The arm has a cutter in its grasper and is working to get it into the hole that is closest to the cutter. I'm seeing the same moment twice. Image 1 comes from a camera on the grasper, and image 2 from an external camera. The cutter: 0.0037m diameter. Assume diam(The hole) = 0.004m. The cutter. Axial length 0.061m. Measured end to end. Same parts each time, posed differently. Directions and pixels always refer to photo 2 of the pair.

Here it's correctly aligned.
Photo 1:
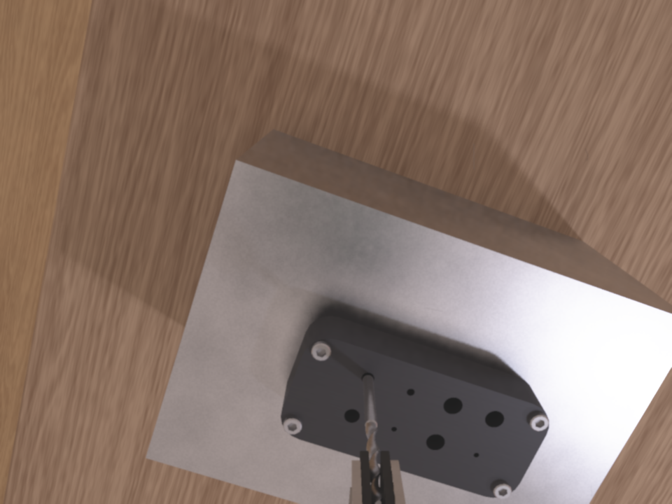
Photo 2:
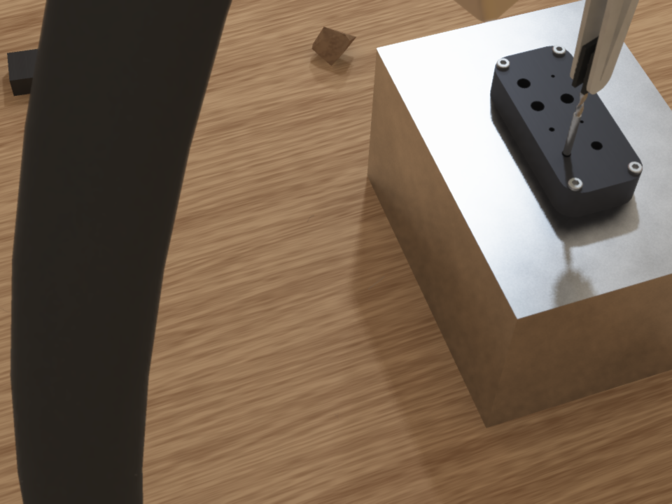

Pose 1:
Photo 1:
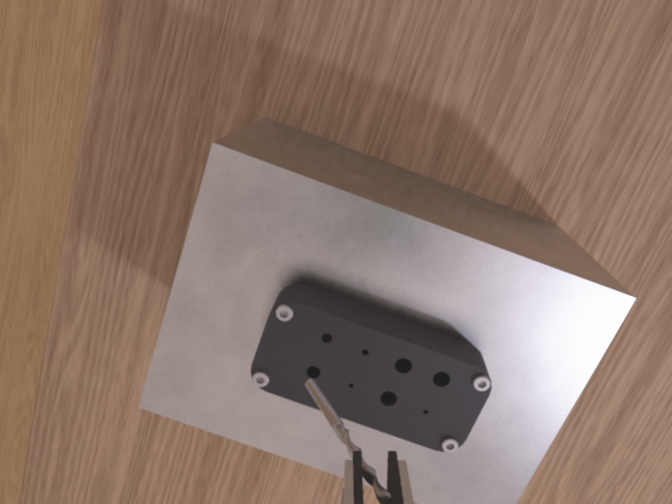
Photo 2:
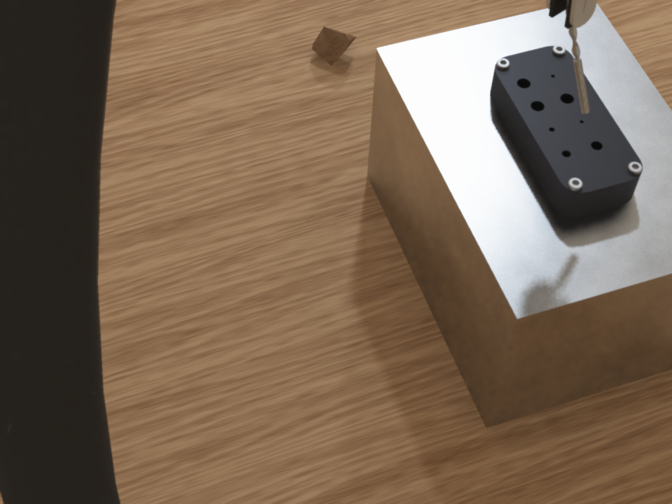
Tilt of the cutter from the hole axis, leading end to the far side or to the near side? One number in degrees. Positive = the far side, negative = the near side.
-14

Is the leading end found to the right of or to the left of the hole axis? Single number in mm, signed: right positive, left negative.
3

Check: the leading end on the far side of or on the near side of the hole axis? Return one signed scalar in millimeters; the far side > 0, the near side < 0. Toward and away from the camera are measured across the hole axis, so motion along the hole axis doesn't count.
0
